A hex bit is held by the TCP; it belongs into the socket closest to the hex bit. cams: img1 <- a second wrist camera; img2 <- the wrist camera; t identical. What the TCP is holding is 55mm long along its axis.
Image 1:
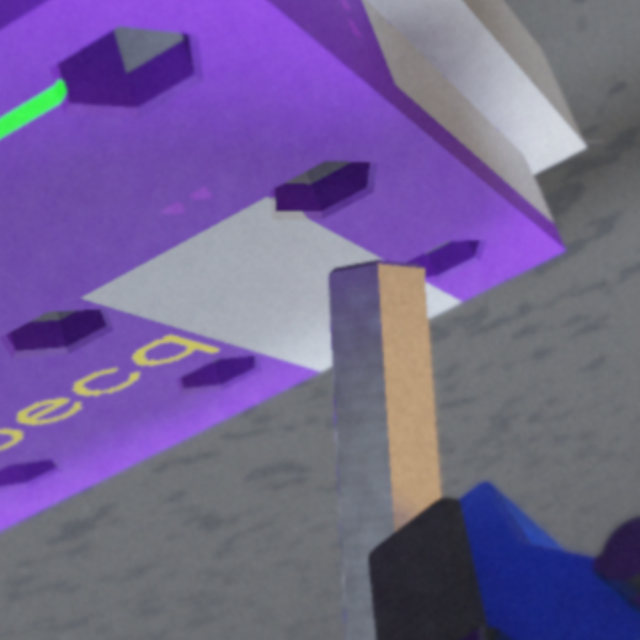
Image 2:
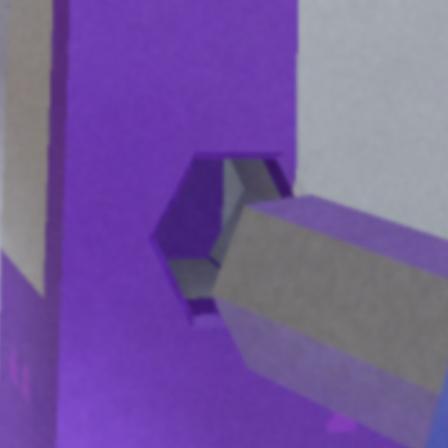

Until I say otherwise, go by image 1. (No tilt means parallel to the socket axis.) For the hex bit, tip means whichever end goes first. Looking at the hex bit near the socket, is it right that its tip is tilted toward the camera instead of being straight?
Yes

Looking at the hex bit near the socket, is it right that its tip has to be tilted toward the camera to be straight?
No

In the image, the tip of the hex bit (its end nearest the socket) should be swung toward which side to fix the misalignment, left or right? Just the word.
left

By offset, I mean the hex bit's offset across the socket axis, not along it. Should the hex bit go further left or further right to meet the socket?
left
